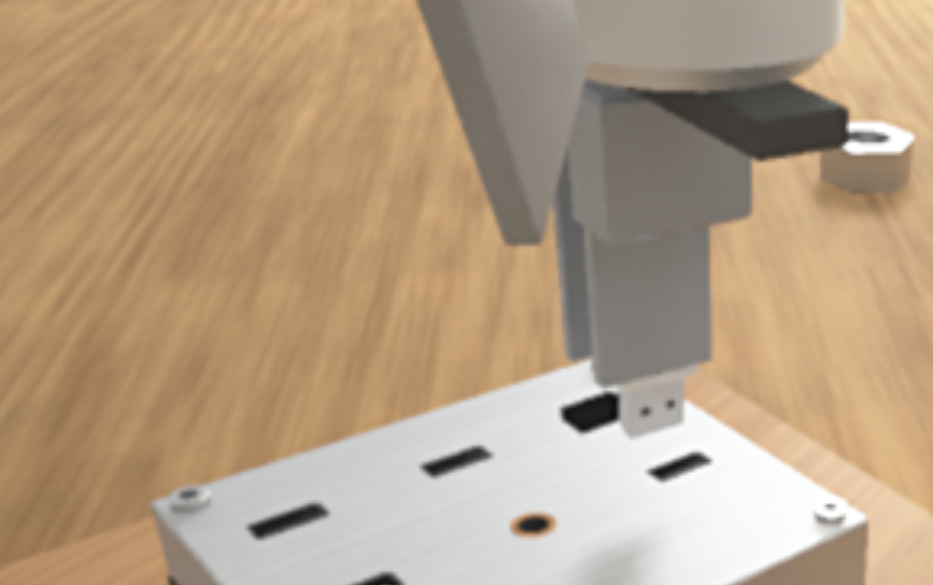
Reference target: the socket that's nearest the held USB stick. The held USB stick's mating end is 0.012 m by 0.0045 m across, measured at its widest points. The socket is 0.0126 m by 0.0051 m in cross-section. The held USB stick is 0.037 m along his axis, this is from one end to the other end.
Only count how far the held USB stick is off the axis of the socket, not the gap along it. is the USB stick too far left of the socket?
yes

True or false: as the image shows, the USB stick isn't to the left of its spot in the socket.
False

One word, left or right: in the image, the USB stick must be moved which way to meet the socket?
right

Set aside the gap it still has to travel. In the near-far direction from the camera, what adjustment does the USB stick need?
Move it farther from the camera.

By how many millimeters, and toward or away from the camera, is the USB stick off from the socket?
4.1 mm toward the camera.
